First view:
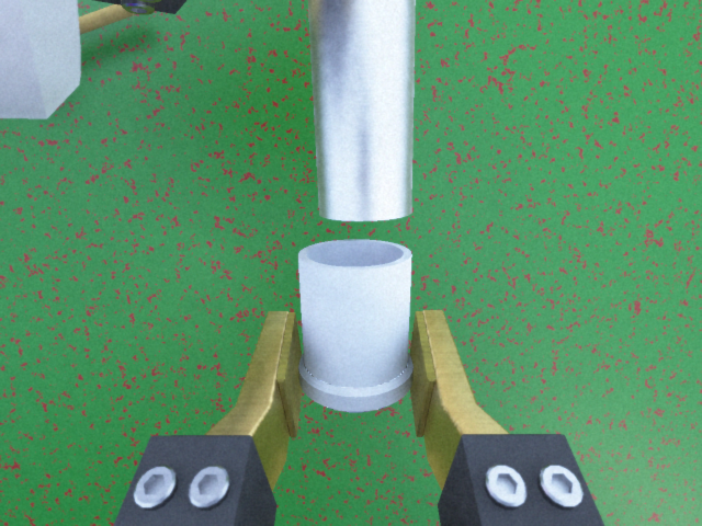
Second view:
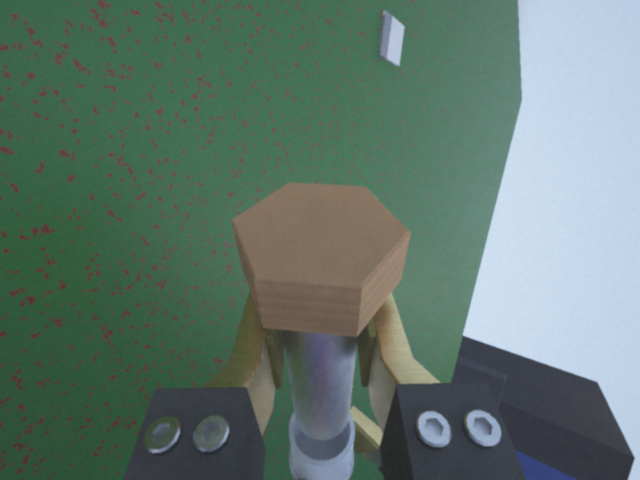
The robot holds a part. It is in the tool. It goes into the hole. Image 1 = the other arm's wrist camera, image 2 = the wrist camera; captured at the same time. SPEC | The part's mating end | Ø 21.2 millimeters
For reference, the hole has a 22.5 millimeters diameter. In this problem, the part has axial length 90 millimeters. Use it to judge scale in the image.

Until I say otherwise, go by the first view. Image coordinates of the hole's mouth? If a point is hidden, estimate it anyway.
[354, 252]
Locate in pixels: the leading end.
[365, 212]
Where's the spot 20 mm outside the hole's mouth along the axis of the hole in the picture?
[354, 163]
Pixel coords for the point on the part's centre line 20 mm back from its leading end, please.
[363, 120]
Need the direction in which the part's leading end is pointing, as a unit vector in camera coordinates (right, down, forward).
[0.03, 0.96, 0.29]
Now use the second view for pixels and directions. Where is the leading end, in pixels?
[322, 410]
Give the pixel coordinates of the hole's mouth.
[321, 428]
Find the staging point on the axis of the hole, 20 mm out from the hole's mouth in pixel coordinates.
[322, 405]
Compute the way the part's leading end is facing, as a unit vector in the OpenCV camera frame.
[0.01, 0.76, 0.65]
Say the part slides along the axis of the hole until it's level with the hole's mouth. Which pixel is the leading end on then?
[321, 420]
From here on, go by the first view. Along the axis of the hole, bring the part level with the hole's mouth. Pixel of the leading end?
[365, 250]
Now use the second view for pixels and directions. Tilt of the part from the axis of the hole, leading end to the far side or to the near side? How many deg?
1° to the far side
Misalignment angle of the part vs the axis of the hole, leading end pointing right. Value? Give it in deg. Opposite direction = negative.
1
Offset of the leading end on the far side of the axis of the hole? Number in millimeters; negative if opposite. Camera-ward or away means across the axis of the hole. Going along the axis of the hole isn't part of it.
3.0
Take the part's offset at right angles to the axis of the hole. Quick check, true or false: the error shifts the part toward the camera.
False
